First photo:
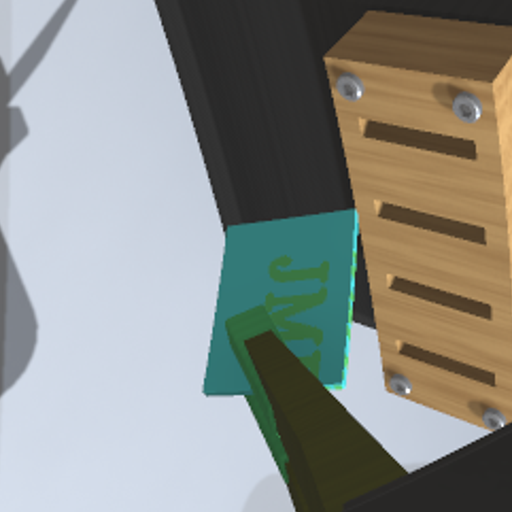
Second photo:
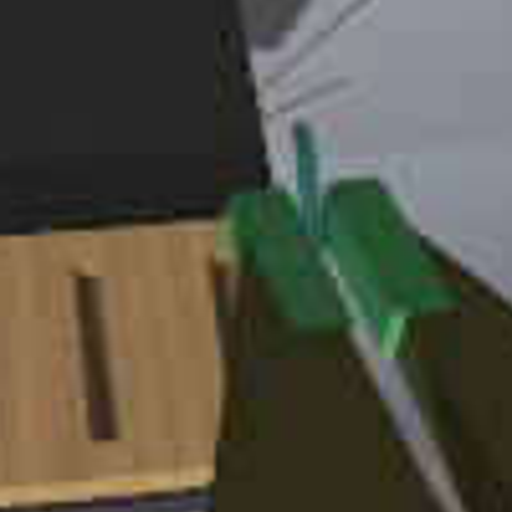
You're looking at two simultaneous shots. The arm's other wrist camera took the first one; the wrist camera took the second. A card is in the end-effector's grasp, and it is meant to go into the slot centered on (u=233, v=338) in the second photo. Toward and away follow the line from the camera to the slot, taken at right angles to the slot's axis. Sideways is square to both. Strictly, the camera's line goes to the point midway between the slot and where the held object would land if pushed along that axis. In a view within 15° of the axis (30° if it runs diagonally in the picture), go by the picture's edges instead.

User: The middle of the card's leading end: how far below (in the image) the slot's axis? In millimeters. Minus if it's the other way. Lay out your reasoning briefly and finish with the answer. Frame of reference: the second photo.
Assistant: Leading end at [308, 214], slot at [233, 338]
Gap along the axis ≈ 30.4 mm
Pushed straight in, it lands at [241, 286]
Its miss has a component of 49.7 px toward the top of the picture
Scale that way ≈ 6.58 px/mm
Offset = 49.7 / 6.58 = 7.6 mm
Final answer: -7.6
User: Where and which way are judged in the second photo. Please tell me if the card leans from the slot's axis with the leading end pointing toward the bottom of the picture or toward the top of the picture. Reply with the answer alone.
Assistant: up
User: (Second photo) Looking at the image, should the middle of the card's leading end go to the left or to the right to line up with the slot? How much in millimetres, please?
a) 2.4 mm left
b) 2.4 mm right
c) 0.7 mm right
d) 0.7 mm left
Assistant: a
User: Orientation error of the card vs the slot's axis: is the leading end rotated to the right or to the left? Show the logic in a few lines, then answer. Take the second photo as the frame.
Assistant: Leading end at [308, 214]
10 mm back along its center line: [310, 227]
If it were straight, that would be at [334, 186]
The difference has a component of 26.0 px to the left
At about 7.5 px/mm, that's 26.0 / 7.5 = 3.5 mm
Its back end leans asin(3.5 / 10) = 20° that way, so its leading end points to the right
Final answer: right
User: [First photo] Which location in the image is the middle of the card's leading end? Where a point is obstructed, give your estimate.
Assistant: [292, 220]
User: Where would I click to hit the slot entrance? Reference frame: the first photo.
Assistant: [416, 138]
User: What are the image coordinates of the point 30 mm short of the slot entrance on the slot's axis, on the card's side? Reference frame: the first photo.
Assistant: [329, 239]
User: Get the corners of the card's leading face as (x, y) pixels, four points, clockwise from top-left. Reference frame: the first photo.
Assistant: [227, 225], [355, 207], [358, 214], [231, 231]
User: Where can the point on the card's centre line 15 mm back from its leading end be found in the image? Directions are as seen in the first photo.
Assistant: [284, 297]
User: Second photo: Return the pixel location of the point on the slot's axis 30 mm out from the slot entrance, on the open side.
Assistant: [300, 272]
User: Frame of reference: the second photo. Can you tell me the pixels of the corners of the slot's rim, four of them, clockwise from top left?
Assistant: [205, 254], [234, 251], [260, 423], [229, 427]
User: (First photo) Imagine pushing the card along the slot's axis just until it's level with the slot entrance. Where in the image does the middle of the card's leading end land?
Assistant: [381, 122]
